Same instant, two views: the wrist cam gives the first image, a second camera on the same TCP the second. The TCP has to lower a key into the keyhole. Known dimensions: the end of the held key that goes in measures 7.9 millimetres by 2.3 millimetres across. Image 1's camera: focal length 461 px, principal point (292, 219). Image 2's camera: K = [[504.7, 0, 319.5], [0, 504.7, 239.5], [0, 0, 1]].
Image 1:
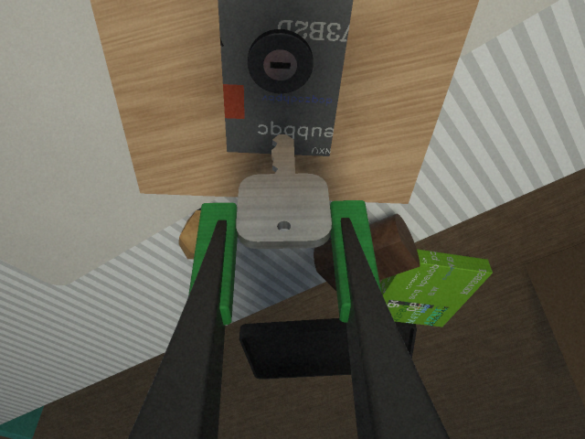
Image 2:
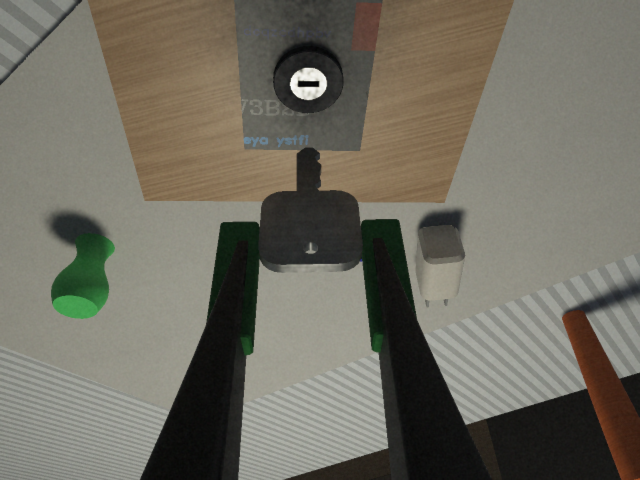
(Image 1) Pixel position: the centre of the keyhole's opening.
(280, 65)

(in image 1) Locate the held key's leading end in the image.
(282, 136)

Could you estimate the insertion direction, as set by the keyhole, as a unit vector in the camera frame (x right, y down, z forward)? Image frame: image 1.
[0.00, -0.74, 0.67]

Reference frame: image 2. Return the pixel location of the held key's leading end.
(308, 150)

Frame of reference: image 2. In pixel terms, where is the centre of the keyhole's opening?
(308, 84)

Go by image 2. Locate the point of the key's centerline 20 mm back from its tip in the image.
(309, 192)

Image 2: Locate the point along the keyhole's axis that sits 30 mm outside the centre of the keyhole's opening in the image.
(311, 131)

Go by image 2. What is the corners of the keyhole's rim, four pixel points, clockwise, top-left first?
(297, 80), (319, 81), (319, 87), (297, 87)

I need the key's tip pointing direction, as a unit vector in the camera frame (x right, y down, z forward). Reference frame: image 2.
[-0.03, -0.75, 0.66]

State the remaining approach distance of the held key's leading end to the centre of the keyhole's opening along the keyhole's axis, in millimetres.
43.7 mm

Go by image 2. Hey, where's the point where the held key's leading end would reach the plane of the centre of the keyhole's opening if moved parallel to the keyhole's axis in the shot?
(304, 77)

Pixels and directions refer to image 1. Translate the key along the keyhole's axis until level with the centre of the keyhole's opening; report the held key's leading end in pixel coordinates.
(283, 72)

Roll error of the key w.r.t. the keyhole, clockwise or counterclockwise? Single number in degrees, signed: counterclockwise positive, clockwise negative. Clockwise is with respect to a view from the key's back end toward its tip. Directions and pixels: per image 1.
+3.2

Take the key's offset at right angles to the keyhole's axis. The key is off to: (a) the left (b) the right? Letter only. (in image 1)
b

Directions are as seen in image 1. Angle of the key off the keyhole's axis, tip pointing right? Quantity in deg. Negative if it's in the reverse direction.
-1.4

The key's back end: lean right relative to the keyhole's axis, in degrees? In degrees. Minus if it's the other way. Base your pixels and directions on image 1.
+1.4

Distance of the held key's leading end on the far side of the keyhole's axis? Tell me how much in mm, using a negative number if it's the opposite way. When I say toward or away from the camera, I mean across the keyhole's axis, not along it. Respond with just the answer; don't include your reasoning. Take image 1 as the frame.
+3.0

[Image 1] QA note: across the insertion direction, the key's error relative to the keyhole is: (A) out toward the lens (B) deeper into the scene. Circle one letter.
B
